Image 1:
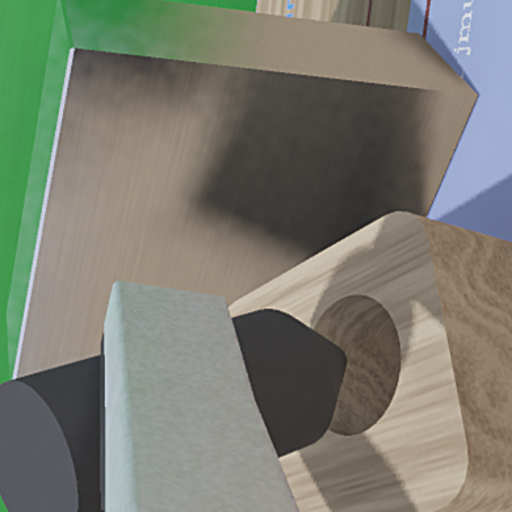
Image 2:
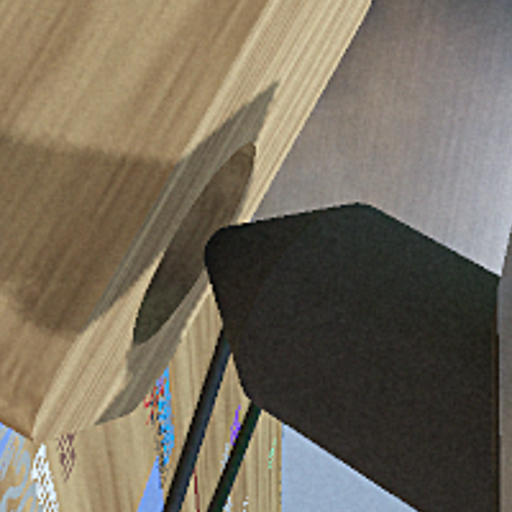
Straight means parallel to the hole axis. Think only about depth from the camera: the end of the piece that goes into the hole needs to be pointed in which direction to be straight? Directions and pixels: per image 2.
Toward the camera

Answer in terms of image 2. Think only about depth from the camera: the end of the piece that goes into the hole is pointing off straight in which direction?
Away from the camera

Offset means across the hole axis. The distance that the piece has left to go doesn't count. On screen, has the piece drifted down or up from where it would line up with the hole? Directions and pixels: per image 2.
Up

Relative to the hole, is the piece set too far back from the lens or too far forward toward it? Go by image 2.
Too far back from the lens, 0.7 mm.

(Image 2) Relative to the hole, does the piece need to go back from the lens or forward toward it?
Forward toward the lens, 0.7 mm.

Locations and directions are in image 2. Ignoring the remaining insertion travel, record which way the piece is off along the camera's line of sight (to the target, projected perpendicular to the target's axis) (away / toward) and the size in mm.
Away, 0.7 mm
